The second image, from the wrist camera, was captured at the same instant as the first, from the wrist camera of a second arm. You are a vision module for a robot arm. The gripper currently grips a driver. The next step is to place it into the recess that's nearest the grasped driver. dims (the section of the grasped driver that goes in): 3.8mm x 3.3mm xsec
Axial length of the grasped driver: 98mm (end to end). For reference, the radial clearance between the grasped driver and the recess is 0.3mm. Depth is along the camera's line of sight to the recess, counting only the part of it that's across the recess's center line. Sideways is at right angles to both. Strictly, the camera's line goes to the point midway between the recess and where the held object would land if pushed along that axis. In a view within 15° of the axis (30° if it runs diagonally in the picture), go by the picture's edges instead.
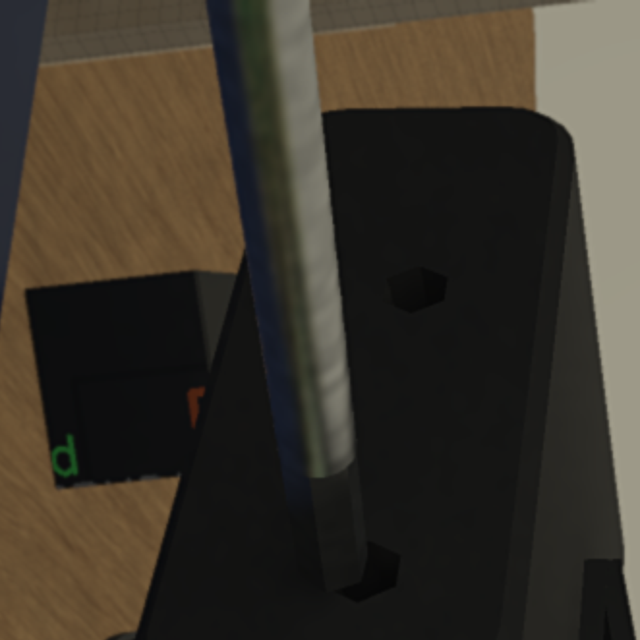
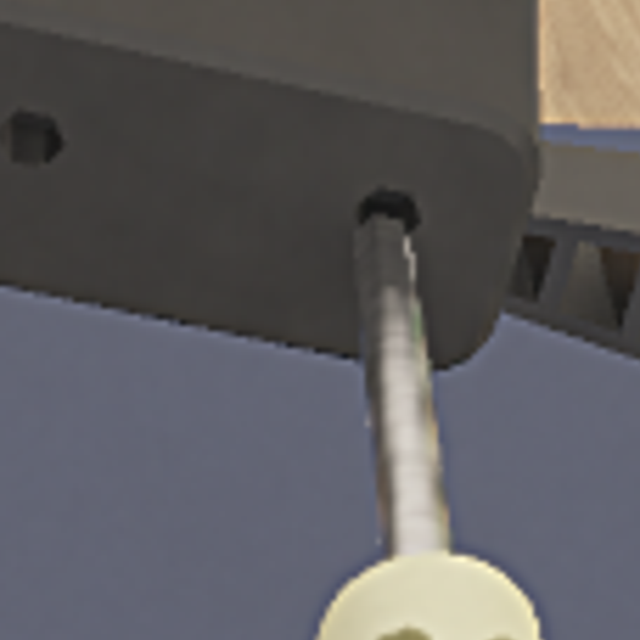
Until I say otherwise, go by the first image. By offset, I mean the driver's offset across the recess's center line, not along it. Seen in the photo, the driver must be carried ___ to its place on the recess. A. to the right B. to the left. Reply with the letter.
A
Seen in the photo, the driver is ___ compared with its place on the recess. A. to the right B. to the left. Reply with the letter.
B
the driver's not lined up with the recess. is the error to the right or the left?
to the left
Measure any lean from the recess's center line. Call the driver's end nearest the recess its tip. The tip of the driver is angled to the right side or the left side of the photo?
It is angled to the left side.
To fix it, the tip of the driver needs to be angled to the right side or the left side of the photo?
It needs to be angled to the right side.
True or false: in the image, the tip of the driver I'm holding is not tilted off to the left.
False
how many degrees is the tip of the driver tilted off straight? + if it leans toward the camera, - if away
-5°
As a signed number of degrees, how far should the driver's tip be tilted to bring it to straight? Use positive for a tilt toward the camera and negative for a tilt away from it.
+5°
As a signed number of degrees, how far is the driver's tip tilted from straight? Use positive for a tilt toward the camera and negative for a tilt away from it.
-5°
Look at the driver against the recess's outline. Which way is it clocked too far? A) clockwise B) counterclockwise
A
